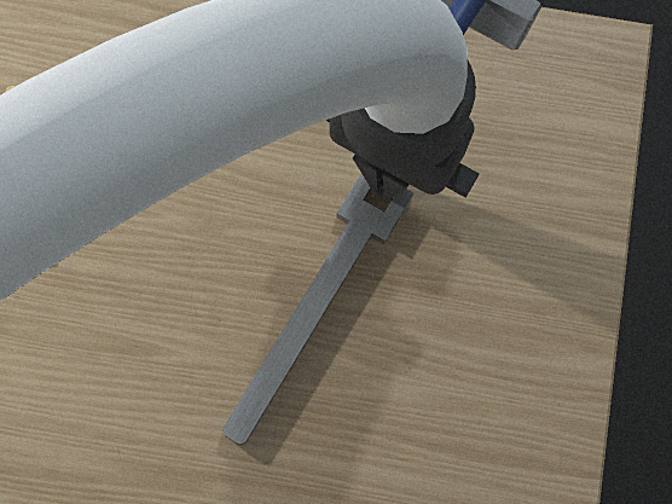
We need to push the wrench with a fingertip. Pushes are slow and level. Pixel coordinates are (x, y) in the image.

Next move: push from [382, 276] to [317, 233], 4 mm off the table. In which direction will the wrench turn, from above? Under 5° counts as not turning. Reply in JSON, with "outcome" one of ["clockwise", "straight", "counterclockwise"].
{"outcome": "counterclockwise"}
